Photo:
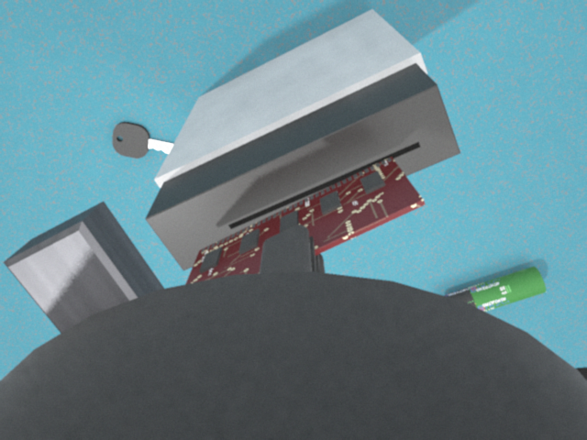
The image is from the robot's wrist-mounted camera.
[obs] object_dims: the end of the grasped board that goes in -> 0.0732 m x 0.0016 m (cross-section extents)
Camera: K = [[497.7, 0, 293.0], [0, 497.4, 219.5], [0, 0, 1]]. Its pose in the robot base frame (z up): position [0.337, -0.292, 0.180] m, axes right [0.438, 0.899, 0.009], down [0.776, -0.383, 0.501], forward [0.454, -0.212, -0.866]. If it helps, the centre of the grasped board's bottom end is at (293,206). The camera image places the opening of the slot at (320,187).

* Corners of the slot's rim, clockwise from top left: (230,223), (415,142), (417,148), (233,228)
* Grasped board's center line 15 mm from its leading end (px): (293,223)
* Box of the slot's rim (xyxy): [230, 142, 417, 228]
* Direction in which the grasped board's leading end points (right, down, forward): [0.00, -0.37, 0.93]
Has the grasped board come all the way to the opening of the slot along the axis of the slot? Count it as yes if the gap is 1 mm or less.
No
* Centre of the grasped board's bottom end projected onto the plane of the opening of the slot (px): (292,193)
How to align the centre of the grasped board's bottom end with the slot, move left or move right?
Right
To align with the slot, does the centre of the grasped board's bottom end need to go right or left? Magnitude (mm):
Right, 10 mm
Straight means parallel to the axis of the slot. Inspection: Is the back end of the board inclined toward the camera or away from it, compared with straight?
The back end is inclined 8° toward the camera.
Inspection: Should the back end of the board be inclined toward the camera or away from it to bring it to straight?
The back end should be inclined 8° away from the camera.
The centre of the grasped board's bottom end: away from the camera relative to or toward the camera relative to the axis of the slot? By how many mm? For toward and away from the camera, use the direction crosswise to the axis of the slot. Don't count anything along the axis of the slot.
Away, 2 mm
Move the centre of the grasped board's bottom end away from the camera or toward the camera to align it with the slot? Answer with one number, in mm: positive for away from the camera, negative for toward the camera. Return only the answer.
-2
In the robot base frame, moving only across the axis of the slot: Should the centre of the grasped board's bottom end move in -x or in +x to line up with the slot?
+x
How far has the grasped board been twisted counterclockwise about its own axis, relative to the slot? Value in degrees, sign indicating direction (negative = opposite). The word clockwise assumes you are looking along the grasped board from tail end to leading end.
1
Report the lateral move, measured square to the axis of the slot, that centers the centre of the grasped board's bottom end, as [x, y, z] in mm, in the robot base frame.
[2.1, 9.8, 0.0]
